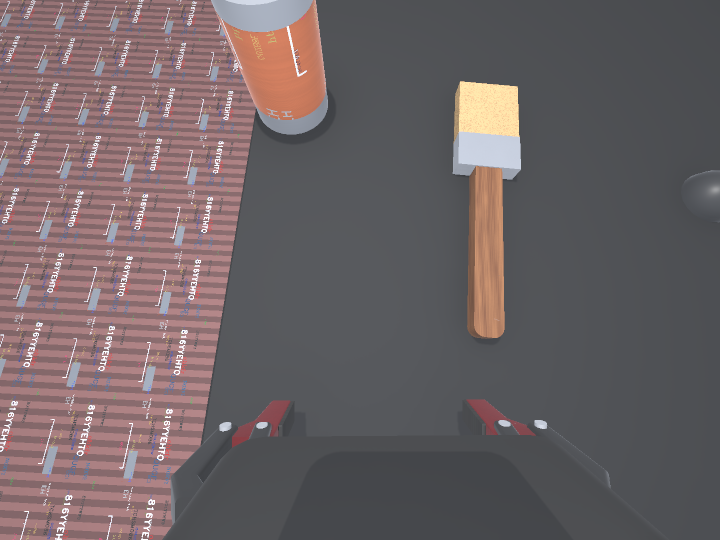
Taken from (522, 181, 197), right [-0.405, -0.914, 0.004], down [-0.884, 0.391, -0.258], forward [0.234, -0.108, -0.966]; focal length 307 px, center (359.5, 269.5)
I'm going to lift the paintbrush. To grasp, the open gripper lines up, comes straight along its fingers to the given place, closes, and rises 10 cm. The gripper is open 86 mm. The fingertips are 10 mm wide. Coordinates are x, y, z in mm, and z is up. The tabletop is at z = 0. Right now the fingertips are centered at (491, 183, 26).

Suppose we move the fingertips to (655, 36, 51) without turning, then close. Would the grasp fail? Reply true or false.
true
